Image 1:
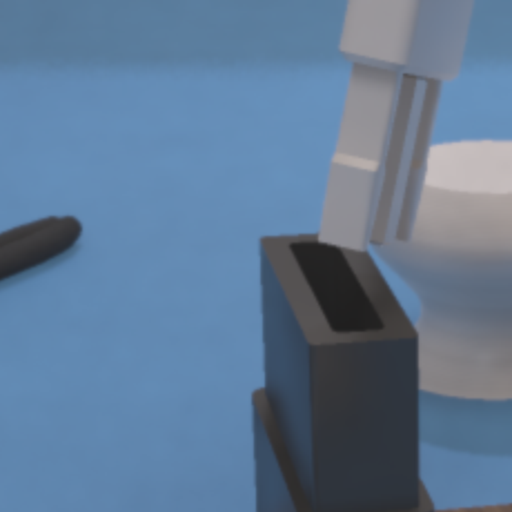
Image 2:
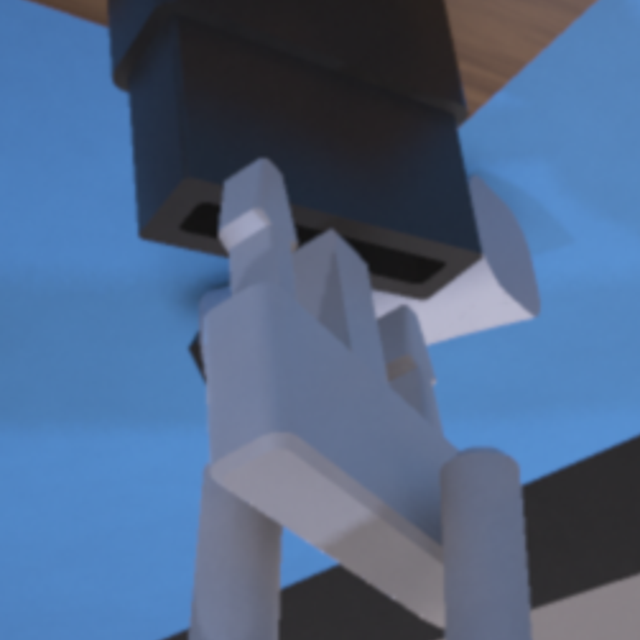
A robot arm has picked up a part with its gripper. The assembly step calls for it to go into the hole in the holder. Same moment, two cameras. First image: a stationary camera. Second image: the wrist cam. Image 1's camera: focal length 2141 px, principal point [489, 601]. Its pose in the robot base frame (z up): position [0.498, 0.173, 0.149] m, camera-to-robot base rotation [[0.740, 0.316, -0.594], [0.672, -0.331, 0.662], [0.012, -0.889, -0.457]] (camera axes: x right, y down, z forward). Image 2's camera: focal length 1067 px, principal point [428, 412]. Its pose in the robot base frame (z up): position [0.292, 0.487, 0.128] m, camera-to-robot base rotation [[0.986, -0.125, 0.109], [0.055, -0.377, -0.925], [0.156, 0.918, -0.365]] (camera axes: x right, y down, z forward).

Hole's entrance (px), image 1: [334, 283]
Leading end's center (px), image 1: [366, 240]
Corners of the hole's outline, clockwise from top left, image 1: [287, 242], [335, 239], [386, 329], [333, 333]
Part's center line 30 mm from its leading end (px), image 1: [411, 17]
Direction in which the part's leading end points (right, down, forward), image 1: [-0.21, 0.95, 0.23]
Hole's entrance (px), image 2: [321, 247]
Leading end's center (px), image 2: [328, 256]
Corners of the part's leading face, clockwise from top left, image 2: [221, 183], [264, 155], [419, 317], [382, 338]
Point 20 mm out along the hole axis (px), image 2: [341, 386]
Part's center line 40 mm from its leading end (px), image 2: [370, 522]
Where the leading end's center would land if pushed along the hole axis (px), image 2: [324, 223]
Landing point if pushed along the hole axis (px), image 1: [367, 274]
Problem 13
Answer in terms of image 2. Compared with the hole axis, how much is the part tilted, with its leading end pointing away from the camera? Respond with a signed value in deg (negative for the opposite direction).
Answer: 18
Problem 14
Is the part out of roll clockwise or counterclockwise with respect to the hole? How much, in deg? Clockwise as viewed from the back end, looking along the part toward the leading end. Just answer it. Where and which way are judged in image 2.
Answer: Clockwise, 24°
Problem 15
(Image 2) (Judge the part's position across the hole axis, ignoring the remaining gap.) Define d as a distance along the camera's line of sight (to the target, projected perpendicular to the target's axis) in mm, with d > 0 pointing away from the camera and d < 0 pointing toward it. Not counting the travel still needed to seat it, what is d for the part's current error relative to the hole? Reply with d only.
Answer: -6
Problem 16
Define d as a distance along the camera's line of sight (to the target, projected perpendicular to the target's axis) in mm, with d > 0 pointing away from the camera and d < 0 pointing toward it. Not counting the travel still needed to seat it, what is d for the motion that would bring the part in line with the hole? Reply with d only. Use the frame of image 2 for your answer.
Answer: 6
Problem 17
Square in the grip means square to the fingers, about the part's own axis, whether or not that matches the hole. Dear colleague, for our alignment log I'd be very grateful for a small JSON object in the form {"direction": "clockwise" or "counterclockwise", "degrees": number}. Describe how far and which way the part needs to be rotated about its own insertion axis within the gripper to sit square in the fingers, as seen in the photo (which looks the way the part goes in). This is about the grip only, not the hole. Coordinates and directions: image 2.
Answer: {"direction": "clockwise", "degrees": 32}
